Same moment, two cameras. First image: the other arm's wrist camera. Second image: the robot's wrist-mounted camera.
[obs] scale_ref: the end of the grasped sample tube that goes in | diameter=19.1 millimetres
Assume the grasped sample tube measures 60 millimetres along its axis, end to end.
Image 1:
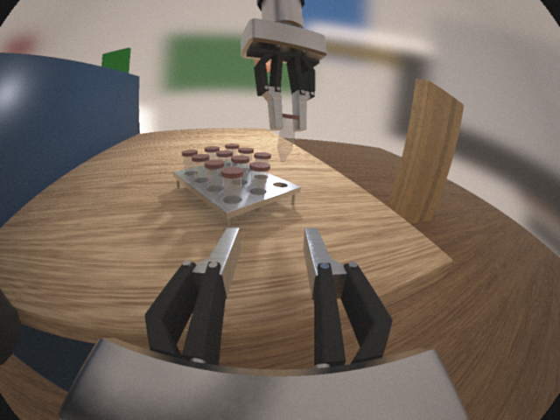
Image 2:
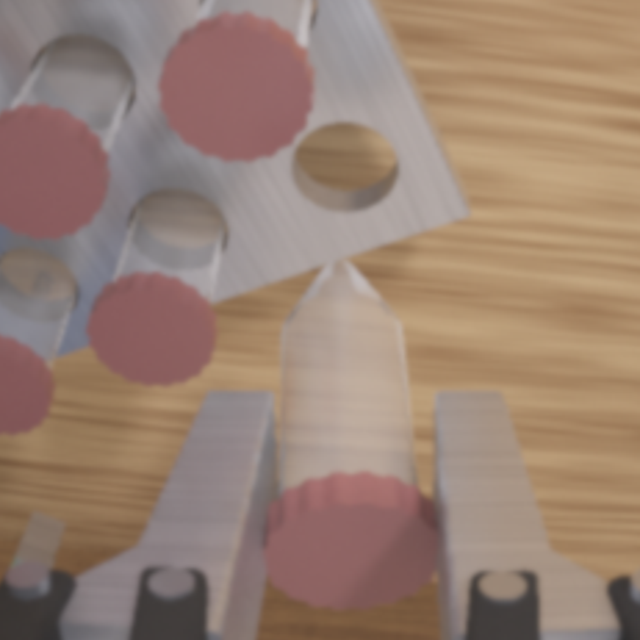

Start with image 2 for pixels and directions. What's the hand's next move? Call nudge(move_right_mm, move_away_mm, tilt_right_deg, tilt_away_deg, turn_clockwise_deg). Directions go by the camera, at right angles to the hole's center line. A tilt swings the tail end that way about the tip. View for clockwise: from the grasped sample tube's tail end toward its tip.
nudge(0.0, -0.1, -4, 0, 0)
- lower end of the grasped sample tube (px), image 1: (282, 161)
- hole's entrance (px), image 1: (280, 184)
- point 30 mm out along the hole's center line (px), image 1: (282, 163)
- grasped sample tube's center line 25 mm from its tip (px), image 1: (285, 142)
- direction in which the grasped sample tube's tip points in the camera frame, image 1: [-0.15, 0.88, 0.45]
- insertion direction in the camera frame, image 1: [-0.09, 0.88, 0.47]
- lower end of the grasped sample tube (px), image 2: (338, 270)
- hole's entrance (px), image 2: (344, 168)
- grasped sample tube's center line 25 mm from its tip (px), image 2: (343, 372)
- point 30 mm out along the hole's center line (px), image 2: (339, 263)
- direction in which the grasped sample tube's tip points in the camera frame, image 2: [-0.07, -0.64, 0.76]
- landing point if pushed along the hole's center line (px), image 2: (344, 168)
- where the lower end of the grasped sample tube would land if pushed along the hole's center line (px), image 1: (280, 184)
